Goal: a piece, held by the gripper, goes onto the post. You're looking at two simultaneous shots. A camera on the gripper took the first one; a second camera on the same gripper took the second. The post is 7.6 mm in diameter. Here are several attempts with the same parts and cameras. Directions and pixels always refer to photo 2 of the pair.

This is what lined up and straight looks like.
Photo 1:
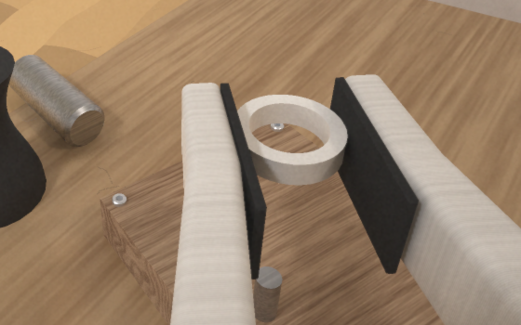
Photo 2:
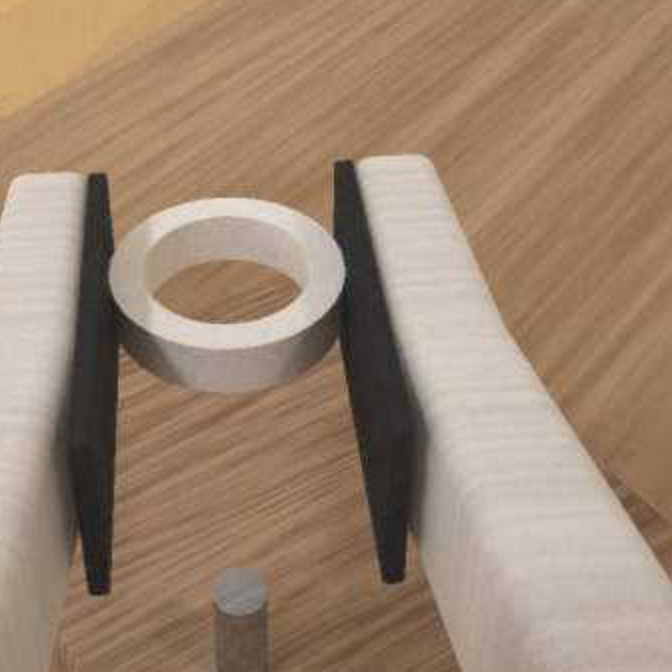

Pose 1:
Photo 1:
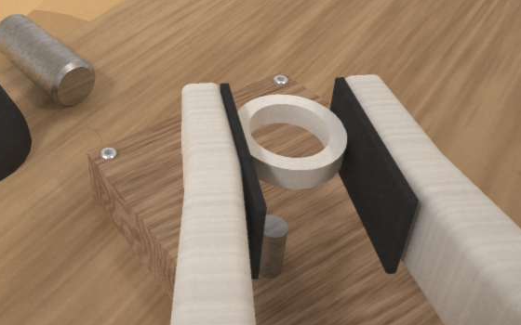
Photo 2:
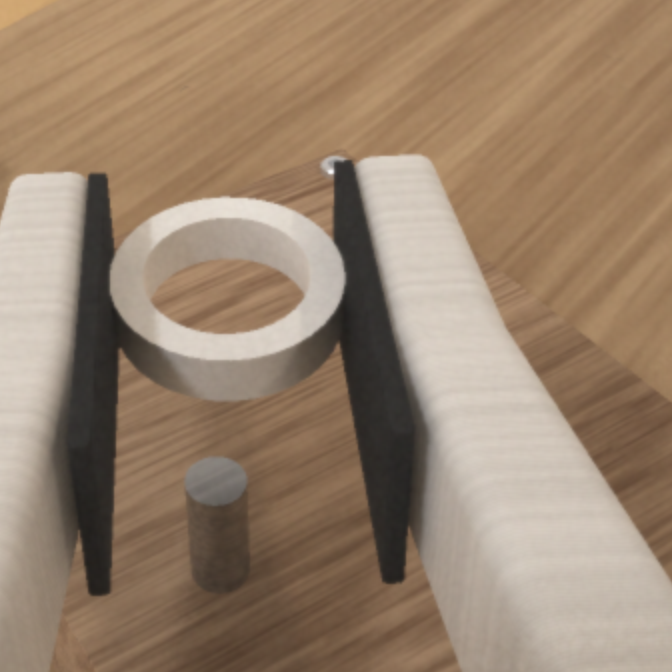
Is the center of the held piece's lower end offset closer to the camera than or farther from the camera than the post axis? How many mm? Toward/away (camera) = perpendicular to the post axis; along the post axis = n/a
farther, 5 mm

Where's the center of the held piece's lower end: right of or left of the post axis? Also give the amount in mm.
right, 2 mm
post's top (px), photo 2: [215, 480]

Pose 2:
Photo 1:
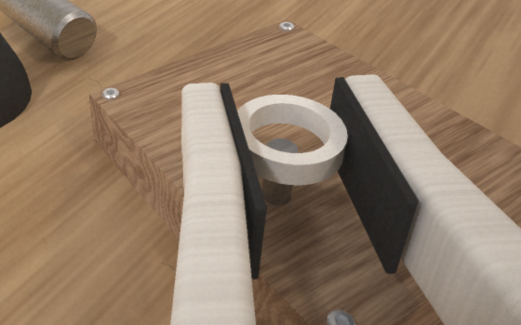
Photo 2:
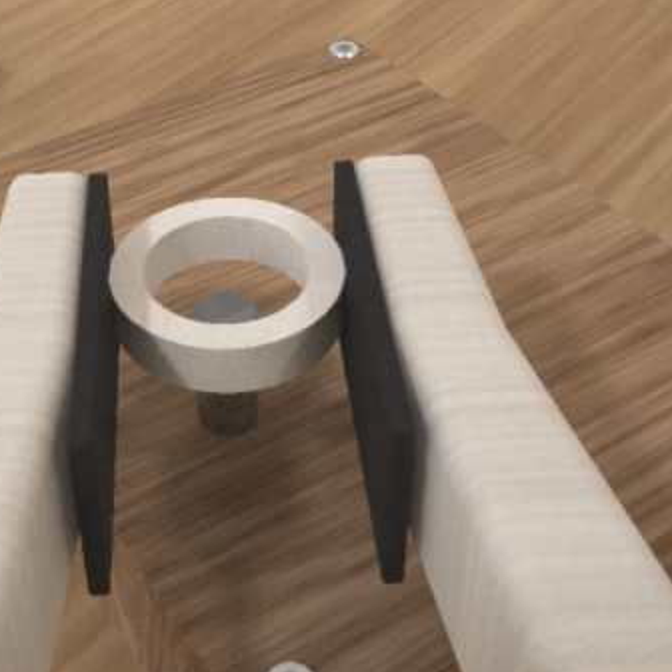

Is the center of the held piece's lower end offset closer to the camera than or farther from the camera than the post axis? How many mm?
closer, 2 mm

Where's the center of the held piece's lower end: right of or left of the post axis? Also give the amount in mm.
0 mm
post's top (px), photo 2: [224, 313]

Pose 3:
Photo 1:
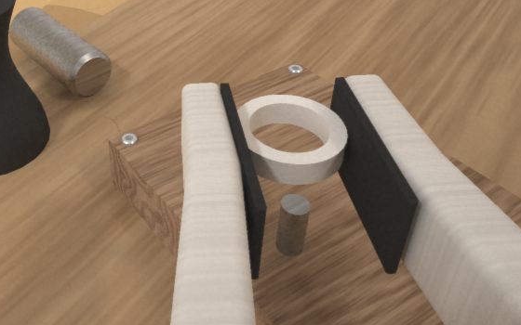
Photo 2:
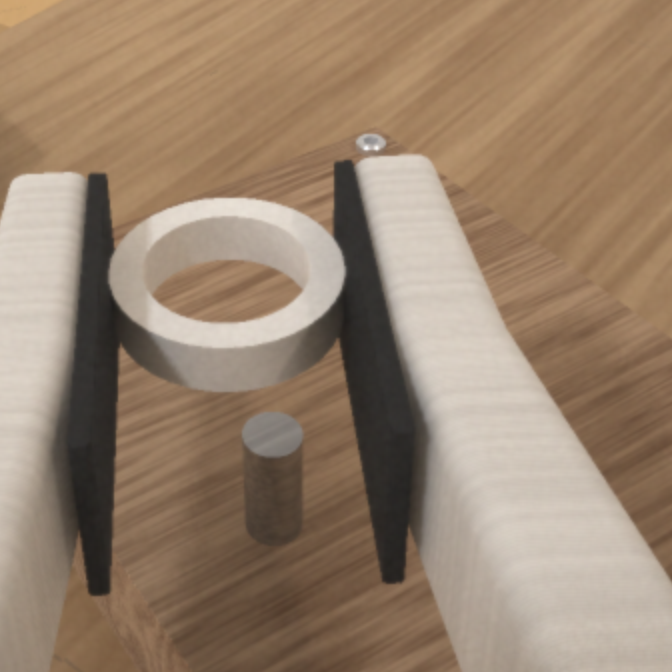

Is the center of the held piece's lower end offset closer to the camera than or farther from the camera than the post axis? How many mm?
closer, 1 mm

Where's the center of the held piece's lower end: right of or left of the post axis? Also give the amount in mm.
left, 5 mm
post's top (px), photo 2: [272, 434]
